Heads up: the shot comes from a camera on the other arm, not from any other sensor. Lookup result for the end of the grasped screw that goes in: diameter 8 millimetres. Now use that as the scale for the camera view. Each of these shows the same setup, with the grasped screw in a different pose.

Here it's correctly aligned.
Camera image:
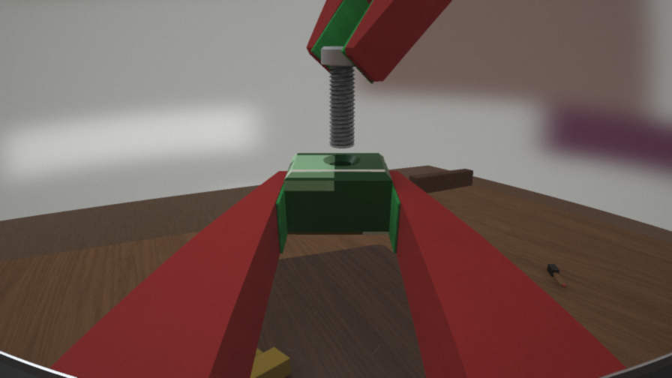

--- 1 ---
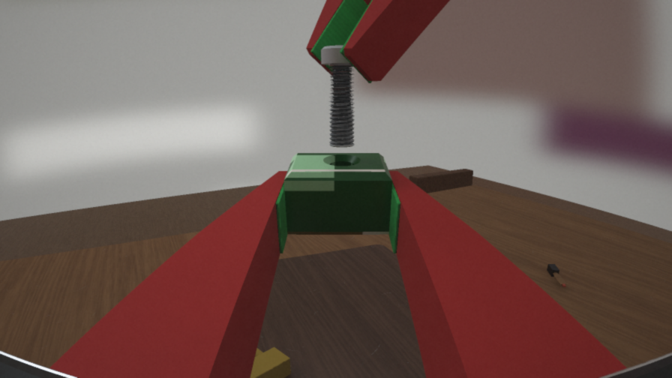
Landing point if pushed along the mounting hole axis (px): [341, 159]

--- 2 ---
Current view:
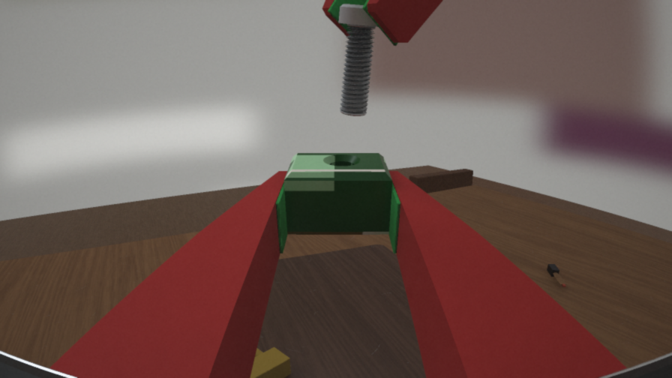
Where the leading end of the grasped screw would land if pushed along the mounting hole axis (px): [352, 166]
